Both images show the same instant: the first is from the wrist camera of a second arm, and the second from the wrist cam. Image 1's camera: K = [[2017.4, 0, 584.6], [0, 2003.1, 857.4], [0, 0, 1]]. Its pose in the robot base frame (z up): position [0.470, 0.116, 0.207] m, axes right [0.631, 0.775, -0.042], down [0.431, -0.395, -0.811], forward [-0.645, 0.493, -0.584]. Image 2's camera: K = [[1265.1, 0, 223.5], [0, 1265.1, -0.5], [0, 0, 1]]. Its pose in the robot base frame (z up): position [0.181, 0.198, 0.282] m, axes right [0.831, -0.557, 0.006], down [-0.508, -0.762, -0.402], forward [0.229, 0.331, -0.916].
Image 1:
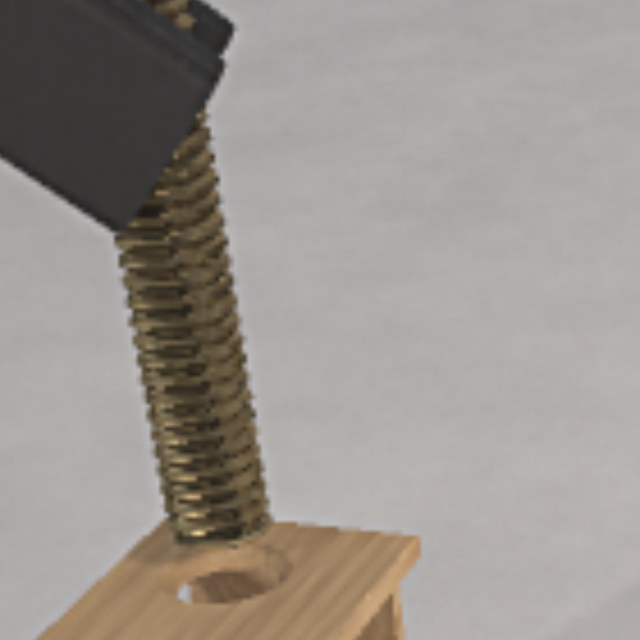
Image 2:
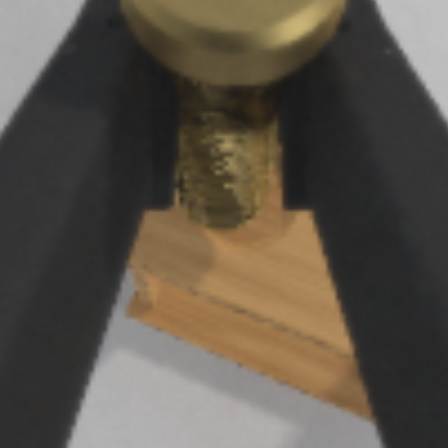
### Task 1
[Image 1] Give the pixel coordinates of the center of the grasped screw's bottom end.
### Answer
(221, 530)
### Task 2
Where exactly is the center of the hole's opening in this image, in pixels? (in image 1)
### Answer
(225, 572)
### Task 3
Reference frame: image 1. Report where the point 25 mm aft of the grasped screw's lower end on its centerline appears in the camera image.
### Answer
(194, 376)
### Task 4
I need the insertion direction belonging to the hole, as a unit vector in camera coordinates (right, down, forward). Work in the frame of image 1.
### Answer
[0.04, 0.81, 0.58]
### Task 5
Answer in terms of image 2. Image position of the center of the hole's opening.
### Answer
(242, 195)
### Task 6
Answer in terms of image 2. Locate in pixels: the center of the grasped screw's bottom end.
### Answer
(222, 187)
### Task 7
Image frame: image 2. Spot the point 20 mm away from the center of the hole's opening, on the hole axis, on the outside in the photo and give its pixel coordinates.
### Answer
(244, 163)
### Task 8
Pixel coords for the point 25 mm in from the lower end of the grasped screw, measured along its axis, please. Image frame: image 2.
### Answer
(224, 145)
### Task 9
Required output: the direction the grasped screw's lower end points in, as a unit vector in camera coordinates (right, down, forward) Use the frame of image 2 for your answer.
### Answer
[-0.01, 0.40, 0.92]
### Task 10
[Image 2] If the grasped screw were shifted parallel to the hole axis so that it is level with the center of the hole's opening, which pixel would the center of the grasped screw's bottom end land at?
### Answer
(222, 195)
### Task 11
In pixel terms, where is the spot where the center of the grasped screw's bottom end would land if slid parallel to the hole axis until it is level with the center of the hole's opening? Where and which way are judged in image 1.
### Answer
(226, 561)
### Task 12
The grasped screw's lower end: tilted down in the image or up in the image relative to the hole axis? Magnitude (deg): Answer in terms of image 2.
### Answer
0°
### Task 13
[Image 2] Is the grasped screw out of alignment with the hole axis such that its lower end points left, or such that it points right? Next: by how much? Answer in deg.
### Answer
0°
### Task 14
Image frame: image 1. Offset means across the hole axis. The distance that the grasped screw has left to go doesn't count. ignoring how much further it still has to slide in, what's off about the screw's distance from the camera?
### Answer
it's too far
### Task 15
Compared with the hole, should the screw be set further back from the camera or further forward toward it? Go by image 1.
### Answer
Further forward
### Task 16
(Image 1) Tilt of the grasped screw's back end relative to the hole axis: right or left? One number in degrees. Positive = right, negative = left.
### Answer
0
